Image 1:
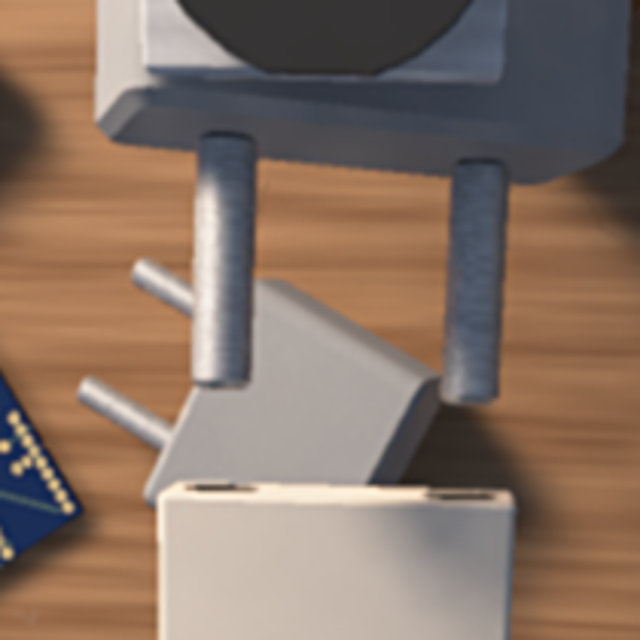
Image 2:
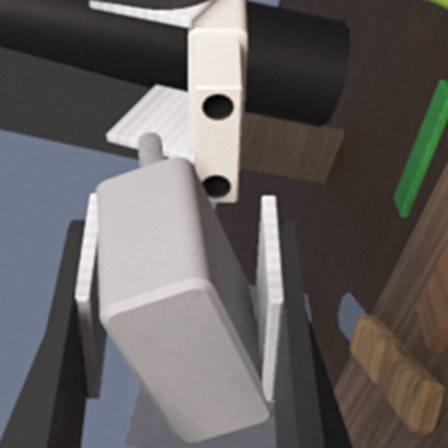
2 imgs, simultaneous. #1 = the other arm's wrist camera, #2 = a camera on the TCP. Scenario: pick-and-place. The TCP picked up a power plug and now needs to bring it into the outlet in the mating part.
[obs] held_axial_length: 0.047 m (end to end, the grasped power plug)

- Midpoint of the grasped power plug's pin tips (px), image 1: (347, 396)
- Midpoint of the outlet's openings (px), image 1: (340, 492)
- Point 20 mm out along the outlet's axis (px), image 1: (345, 227)
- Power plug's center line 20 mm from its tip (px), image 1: (358, 109)
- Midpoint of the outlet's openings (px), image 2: (217, 148)
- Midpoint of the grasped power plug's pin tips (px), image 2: (168, 177)
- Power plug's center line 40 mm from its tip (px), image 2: (189, 338)
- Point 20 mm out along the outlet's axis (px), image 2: (217, 215)
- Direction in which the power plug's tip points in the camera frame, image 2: [-0.10, -0.66, 0.74]
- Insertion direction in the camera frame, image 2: [0.01, -0.65, 0.76]
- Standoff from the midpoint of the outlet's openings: 7.9 mm
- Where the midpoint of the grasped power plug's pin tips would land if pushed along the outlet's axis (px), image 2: (169, 152)
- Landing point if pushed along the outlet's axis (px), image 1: (345, 505)

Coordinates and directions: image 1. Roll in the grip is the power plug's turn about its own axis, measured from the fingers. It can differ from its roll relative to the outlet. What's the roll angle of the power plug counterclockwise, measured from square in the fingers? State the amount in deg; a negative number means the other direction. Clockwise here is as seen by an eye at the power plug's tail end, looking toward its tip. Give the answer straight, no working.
20

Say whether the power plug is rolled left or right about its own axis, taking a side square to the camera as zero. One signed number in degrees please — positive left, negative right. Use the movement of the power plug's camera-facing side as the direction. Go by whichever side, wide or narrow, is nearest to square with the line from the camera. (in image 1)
-16

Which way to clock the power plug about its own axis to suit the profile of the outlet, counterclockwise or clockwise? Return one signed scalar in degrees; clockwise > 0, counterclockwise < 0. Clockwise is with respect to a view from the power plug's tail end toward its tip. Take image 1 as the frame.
20

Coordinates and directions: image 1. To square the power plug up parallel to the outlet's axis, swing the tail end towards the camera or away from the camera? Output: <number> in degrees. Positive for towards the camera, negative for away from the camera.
7

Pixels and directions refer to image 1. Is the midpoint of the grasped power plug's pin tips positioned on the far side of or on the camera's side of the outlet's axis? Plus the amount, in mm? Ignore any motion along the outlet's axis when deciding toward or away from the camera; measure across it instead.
Camera's side, 9.2 mm

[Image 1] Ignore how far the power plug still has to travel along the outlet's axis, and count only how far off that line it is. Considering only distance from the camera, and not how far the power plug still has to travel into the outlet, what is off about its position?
It is too close to the camera

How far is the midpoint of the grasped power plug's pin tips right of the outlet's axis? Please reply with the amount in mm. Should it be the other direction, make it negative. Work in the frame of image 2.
-9.1

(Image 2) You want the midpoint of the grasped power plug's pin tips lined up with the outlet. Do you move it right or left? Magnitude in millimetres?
Right, 9.1 mm
